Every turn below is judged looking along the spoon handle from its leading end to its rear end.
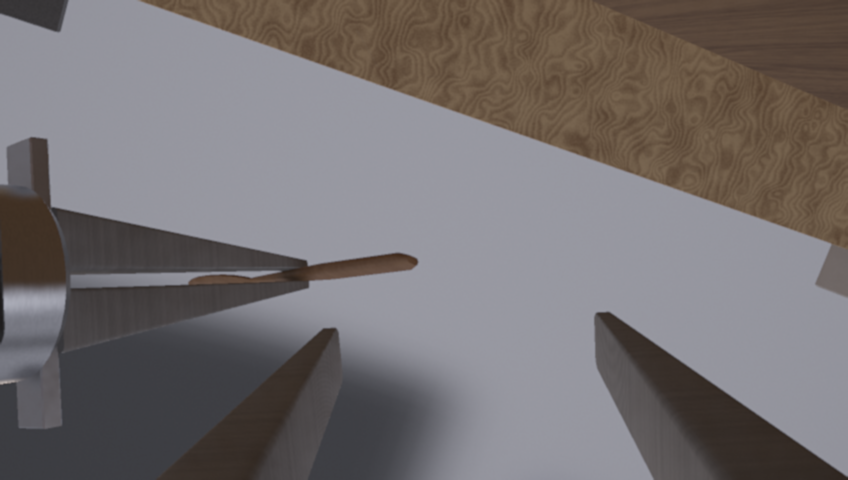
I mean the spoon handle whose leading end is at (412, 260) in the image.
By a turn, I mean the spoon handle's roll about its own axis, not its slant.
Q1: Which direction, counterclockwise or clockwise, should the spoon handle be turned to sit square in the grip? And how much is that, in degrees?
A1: Counterclockwise, 16°
